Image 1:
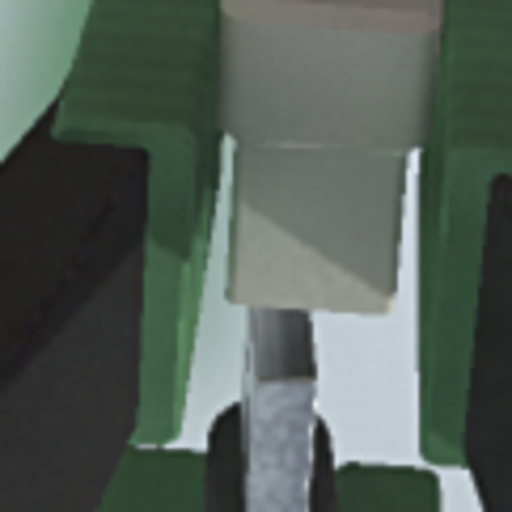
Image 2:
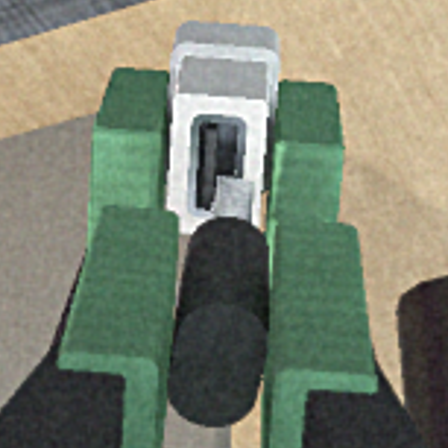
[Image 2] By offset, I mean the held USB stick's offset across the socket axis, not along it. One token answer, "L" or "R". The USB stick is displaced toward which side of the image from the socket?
R
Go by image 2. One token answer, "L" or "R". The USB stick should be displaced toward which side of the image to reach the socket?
L
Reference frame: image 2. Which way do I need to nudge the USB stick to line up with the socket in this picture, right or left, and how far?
Left, 2.0 mm
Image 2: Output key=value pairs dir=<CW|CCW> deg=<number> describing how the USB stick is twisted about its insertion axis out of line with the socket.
dir=CW deg=7
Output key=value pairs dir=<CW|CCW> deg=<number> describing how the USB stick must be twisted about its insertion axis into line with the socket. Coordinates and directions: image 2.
dir=CCW deg=7
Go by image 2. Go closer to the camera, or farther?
Closer.
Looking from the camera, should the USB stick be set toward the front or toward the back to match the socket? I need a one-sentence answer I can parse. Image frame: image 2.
It should be set toward the front.
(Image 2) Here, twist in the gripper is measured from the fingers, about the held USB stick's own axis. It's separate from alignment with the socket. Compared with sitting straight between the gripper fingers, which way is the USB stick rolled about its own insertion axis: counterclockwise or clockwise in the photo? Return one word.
clockwise
